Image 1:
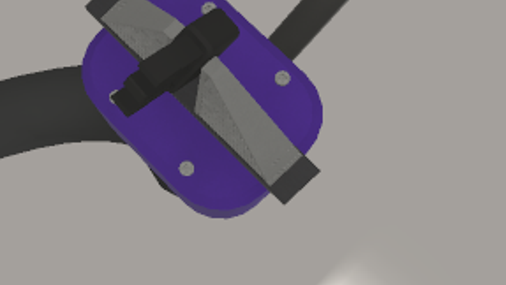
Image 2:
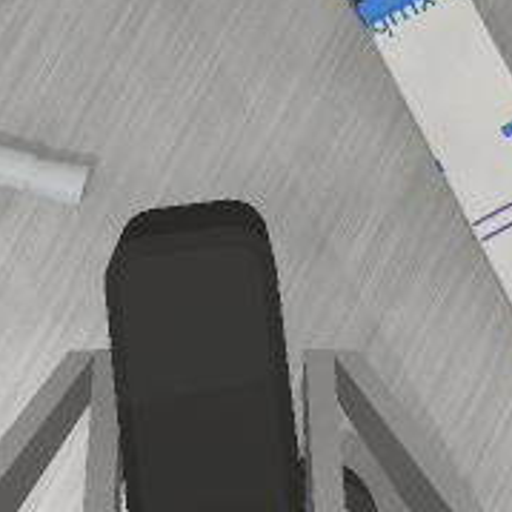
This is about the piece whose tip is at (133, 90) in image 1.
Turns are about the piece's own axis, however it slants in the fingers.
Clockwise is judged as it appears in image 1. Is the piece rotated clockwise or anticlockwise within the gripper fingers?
Clockwise
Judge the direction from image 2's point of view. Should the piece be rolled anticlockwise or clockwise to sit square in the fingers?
Clockwise
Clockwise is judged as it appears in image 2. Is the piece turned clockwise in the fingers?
No
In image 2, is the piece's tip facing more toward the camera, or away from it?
Away
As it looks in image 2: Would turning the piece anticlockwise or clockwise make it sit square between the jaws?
Clockwise
